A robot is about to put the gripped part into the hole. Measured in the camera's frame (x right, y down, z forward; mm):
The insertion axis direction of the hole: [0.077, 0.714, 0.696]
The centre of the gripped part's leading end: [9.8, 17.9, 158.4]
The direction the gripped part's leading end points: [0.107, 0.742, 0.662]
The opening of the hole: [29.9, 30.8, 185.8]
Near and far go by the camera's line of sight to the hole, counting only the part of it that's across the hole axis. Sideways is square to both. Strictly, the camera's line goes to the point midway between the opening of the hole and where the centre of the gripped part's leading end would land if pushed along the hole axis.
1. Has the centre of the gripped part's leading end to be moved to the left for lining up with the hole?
No
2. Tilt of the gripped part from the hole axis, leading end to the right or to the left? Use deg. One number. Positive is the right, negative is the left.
+2
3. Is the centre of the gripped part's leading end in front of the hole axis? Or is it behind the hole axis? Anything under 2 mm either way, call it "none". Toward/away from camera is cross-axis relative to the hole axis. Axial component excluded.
In front
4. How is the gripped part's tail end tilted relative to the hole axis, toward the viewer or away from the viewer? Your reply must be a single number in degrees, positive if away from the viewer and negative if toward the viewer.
+2
